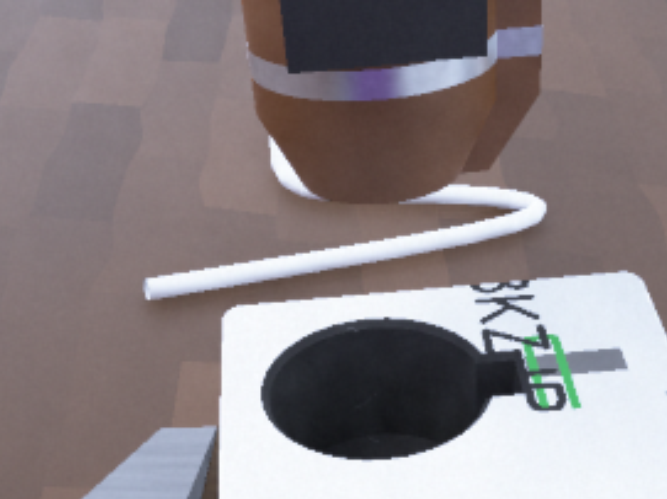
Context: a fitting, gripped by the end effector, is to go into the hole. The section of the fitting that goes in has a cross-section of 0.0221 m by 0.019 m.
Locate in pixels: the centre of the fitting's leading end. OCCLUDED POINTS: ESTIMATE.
(380, 172)
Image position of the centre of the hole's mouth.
(376, 384)
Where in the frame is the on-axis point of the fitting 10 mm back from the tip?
(372, 44)
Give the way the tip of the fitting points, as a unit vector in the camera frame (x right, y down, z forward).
[0.07, 0.78, 0.63]
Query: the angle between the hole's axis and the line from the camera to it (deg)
53 deg
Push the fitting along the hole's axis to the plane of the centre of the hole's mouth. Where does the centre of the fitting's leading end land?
(390, 347)
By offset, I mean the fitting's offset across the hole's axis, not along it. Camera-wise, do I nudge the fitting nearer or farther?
nearer
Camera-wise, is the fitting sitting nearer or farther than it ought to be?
farther
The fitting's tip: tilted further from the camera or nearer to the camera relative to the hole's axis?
Nearer
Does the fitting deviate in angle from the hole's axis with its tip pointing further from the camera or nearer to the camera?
Nearer
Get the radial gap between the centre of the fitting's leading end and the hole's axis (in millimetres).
6 mm
